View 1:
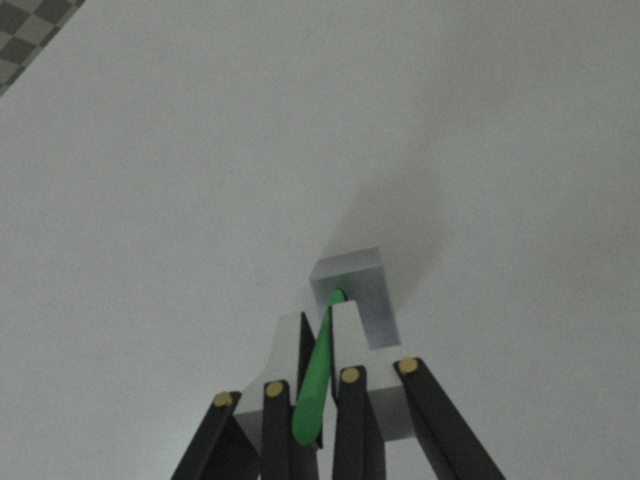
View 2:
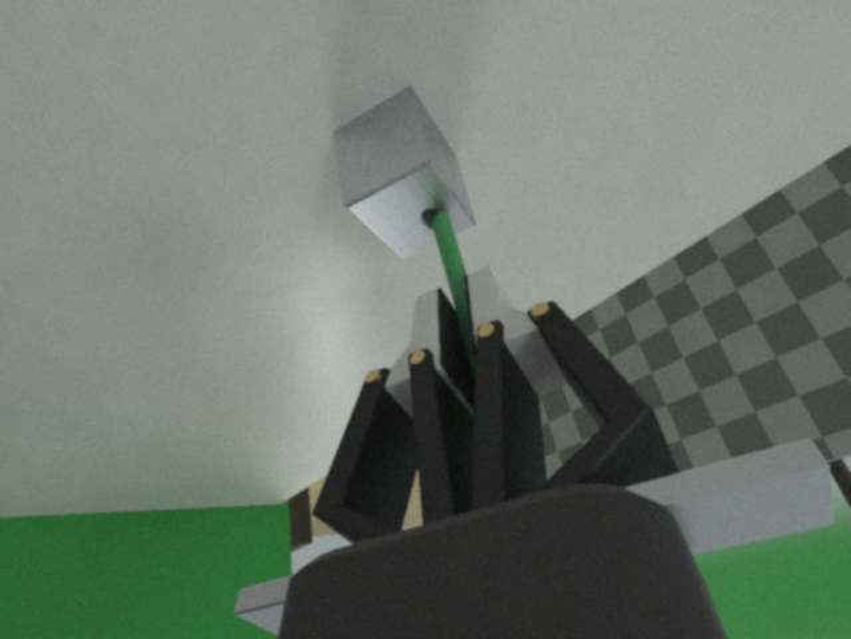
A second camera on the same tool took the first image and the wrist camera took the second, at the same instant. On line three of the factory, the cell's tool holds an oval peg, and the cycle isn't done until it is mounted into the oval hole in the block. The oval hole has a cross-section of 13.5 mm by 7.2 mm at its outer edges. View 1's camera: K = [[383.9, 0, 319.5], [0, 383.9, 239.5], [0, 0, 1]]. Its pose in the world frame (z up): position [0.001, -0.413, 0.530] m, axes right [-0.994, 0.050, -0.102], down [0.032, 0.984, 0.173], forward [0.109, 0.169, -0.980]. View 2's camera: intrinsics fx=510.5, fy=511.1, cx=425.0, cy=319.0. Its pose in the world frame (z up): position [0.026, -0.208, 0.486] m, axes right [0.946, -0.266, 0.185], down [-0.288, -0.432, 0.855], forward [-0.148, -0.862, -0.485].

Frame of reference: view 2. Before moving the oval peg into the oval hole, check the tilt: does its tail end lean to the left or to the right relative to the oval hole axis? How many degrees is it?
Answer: 1° right
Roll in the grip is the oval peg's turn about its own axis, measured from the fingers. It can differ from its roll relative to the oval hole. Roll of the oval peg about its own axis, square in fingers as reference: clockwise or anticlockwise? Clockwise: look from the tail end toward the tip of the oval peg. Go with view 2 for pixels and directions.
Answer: Clockwise
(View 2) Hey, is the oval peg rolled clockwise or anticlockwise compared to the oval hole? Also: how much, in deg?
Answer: 24° clockwise
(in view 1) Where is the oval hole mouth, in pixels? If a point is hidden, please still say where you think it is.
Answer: [340, 302]
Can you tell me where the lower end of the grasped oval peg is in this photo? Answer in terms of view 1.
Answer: [335, 303]
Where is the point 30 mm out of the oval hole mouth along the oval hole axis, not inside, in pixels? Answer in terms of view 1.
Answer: [337, 329]
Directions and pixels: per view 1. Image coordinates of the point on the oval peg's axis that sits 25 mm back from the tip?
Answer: [330, 325]
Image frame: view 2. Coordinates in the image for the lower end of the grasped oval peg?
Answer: [441, 224]
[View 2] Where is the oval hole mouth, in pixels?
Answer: [434, 220]
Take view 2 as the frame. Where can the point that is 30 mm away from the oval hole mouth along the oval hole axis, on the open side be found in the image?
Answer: [451, 287]
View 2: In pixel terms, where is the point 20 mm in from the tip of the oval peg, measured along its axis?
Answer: [454, 267]
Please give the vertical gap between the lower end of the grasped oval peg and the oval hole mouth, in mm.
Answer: 2.4
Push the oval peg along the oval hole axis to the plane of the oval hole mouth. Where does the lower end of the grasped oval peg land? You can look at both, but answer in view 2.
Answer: [440, 219]
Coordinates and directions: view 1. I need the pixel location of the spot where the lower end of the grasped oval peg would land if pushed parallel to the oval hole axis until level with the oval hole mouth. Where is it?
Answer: [336, 301]
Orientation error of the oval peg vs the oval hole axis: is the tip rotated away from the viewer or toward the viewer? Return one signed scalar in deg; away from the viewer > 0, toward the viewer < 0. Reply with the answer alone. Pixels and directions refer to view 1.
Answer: 0
